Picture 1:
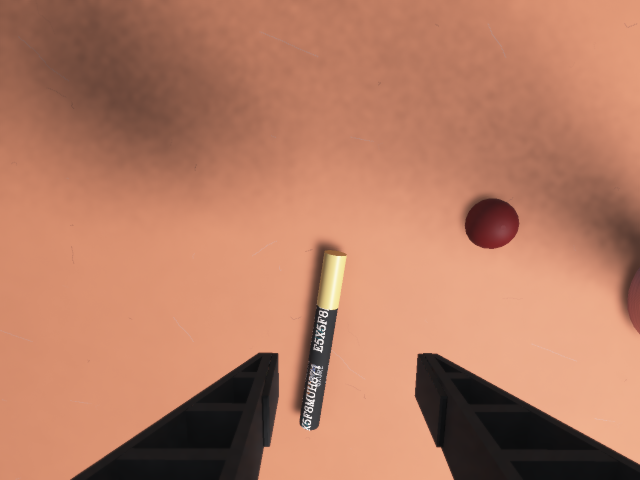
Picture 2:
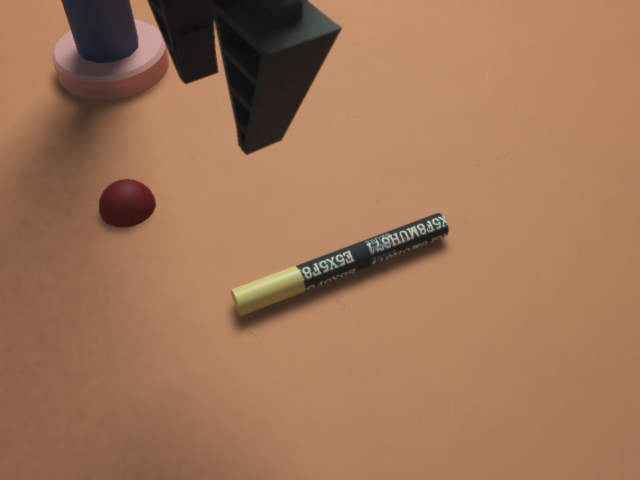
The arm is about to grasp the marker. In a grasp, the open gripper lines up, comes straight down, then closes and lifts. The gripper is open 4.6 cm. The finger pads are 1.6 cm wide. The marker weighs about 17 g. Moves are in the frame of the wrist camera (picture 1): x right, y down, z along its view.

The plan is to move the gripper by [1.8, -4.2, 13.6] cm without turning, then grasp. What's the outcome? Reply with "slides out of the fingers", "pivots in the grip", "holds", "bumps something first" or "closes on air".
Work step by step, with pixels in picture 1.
Open fingertips: [326, 244] and [389, 244]
Their height above the table: 0.3 cm
Way in: a finger hits the marker at [326, 257].
Answer: bumps something first

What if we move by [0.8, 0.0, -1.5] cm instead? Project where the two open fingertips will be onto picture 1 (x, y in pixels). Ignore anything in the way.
[301, 393] and [458, 394]

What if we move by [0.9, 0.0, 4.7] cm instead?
[308, 335] and [406, 336]

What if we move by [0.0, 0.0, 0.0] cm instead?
[279, 374] and [415, 374]

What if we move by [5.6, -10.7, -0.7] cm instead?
[452, 44] and [597, 45]
